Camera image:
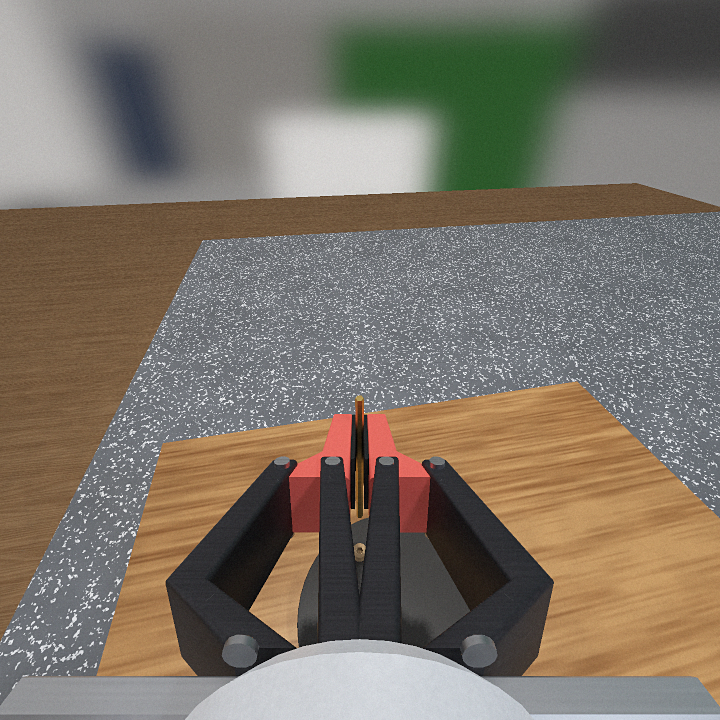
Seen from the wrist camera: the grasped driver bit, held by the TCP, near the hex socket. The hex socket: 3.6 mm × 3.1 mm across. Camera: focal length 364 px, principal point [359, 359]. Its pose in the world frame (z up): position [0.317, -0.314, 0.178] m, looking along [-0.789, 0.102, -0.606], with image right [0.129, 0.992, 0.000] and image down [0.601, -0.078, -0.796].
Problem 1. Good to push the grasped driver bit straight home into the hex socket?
Yes. It's lined up and straight, so slide it straight in.
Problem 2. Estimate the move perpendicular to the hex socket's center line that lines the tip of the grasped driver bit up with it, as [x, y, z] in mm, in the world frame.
[0.0, 0.0, 0.0]
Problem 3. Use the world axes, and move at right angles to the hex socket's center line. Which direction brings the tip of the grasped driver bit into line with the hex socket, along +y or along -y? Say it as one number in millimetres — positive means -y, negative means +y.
0
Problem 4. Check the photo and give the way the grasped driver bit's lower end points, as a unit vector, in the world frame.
[0.00, 0.00, -1.00]
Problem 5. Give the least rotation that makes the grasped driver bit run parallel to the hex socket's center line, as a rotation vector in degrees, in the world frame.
[0, 0, 0]
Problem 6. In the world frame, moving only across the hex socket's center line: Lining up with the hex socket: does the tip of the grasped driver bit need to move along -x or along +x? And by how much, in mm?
0 mm
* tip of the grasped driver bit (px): [359, 515]
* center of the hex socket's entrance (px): [359, 550]
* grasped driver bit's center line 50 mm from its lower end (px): [359, 447]
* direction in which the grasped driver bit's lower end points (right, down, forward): [0.00, 0.80, 0.61]
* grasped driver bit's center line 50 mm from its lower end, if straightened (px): [359, 447]
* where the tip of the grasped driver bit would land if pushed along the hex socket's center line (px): [359, 550]
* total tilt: 0 deg
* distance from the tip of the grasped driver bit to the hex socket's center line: 0 mm
